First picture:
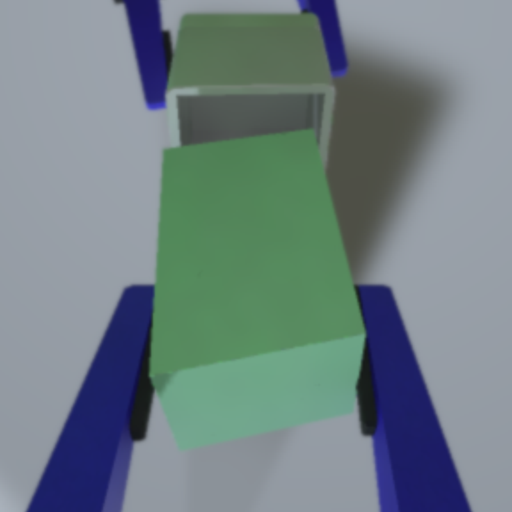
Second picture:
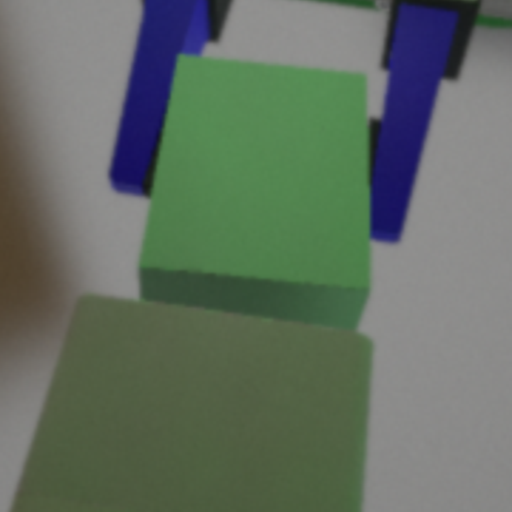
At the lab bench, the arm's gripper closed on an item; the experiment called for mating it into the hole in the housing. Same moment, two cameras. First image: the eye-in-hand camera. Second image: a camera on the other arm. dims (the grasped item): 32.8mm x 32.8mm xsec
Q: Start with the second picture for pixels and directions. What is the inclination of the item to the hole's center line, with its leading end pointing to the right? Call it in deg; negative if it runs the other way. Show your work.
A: Leading end at (247, 332)
30 mm back along its center line: (260, 177)
If it were straight, that would be at (274, 174)
The difference has a component of 12.9 px to the left
At about 5.63 px/mm, that's 12.9 / 5.63 = 2.3 mm
Its rear end leans asin(2.3 / 30) = 4° that way, so its leading end points to the right
=> 4

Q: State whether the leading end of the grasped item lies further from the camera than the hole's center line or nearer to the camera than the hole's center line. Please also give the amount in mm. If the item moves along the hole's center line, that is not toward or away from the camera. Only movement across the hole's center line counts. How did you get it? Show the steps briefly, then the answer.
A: The second picture: leading end at (247, 332), hole at (226, 370)
The first picture: leading end at (244, 185), hole at (251, 147)
Let g be the gap along the axis, d the offset away from the second picture's camera, and s the offset to the right in the second picture
s ≈ 2.0 mm
In the second picture it looks 6.0 mm out along the axis: 0.93 g - 0.36 d = 6.0
In the first picture it looks 8.6 mm out along the axis: 0.72 g + 0.69 d + 0.04 s = 8.6
Solving: g = 8.0 mm, d = 4.0 mm
=> 4.0 mm further

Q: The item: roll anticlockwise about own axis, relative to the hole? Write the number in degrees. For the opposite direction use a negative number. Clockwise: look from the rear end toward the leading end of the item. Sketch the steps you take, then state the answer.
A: Across its leading end, its midline runs from (141, 321) to (352, 343)
Matched to the hole, that would run from (141, 325) to (353, 340)
So it's rolled about 4° anticlockwise
=> 4

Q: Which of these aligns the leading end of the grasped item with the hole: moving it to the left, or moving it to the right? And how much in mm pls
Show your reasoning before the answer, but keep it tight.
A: Leading end at (247, 332), hole at (226, 370)
Gap along the axis ≈ 7.9 mm
Pushed straight in, it lands at (238, 382)
Its miss has a component of 13.7 px to the right
Scale that way ≈ 6.83 px/mm
Offset = 13.7 / 6.83 = 2.0 mm
=> 2.0 mm left

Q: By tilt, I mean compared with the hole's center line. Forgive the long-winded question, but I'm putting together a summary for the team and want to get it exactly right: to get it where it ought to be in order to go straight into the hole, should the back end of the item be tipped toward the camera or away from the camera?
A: Toward

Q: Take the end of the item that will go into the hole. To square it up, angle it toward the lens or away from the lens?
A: Away from the lens

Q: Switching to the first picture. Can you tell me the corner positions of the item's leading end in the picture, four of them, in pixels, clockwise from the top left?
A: (163, 148), (313, 128), (311, 215), (182, 236)

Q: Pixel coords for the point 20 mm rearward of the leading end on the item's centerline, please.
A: (252, 267)

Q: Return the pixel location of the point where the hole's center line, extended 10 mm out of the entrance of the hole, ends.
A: (251, 179)

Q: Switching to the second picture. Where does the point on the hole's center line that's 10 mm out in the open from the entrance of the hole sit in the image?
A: (238, 306)

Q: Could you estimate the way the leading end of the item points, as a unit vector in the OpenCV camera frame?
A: [-0.07, 0.74, -0.66]

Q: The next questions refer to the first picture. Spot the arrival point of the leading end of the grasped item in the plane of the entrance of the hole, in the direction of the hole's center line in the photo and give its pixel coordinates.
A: (244, 159)
